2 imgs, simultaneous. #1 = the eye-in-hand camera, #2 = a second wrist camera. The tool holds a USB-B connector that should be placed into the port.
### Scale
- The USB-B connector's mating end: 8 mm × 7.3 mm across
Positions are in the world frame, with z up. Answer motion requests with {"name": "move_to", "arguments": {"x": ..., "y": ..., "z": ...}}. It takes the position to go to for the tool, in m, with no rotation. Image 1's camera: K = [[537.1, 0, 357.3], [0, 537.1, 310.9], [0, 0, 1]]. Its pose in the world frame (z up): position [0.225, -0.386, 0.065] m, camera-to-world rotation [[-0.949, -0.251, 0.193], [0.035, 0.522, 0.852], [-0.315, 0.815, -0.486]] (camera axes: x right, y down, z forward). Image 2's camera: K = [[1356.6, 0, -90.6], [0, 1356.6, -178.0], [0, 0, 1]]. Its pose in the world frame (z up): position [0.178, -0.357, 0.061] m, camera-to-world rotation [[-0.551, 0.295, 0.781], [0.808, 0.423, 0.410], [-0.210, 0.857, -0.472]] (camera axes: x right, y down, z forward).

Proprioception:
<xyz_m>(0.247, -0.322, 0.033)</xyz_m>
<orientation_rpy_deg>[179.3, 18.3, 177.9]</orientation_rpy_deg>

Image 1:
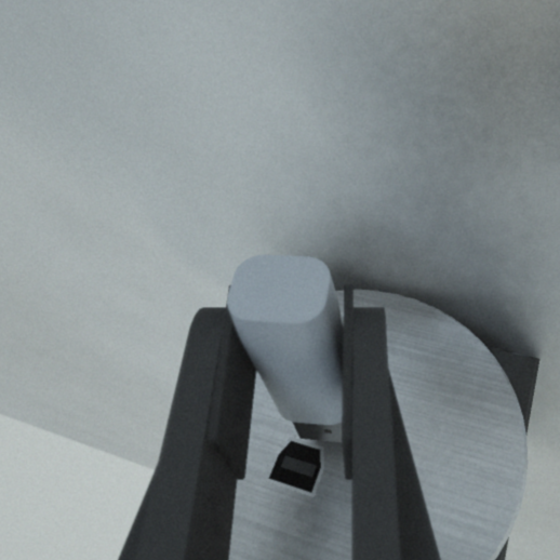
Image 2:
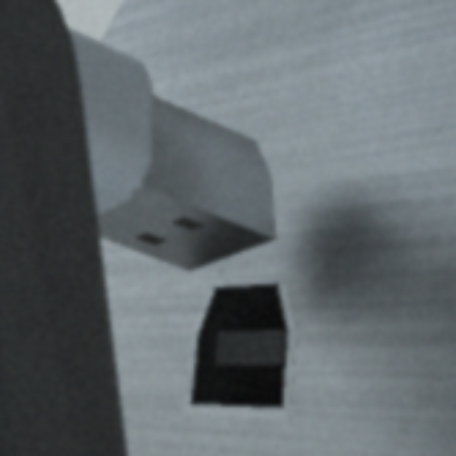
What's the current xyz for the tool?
(0.247, -0.322, 0.033)
